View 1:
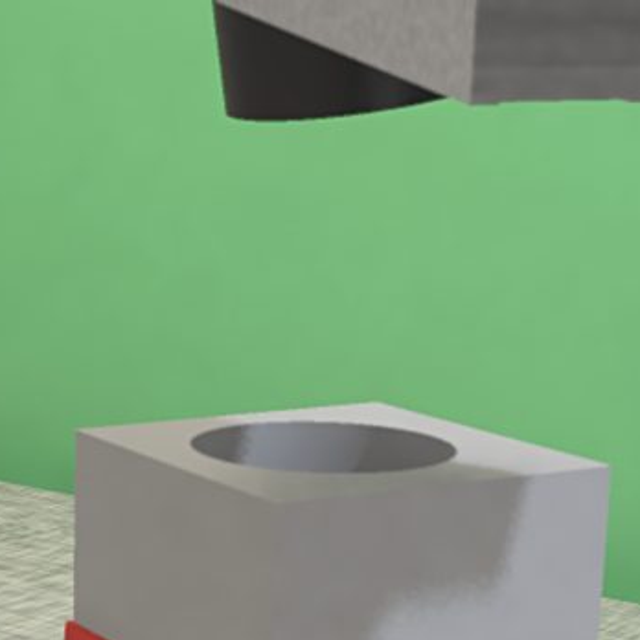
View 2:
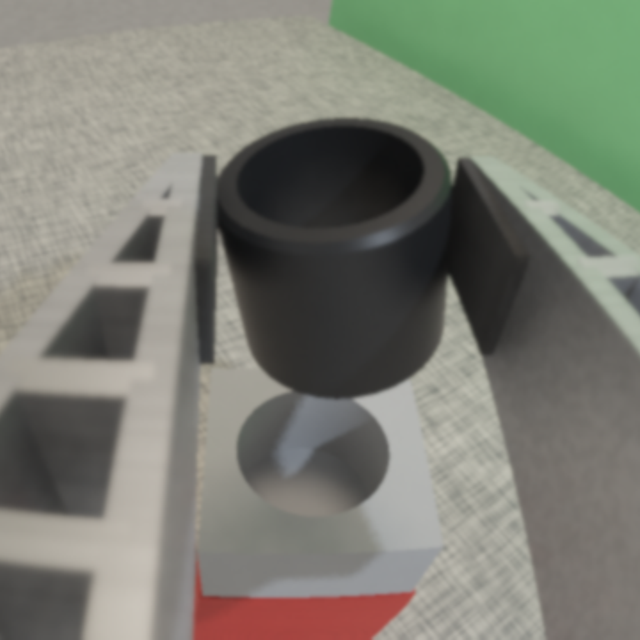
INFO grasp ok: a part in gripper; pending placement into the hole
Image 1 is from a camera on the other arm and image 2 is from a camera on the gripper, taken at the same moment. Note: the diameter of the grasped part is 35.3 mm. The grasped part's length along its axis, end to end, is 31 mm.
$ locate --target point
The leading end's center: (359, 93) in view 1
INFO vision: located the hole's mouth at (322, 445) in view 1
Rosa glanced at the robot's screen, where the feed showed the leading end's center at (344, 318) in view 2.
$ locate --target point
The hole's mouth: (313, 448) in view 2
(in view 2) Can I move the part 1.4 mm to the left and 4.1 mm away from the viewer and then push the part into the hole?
No. Tilt the part's tail end 10° to the right and 3° away from the viewer, pivoting on its leading end. Then make that move, and guide it straight in.
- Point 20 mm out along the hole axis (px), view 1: (328, 302)
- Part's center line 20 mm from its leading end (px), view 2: (336, 228)
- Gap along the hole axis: 48.0 mm
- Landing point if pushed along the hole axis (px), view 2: (317, 463)
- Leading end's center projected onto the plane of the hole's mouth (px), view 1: (343, 451)
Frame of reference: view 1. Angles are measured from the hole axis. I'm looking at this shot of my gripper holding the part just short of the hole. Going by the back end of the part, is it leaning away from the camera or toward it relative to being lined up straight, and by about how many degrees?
Toward the camera, 7°
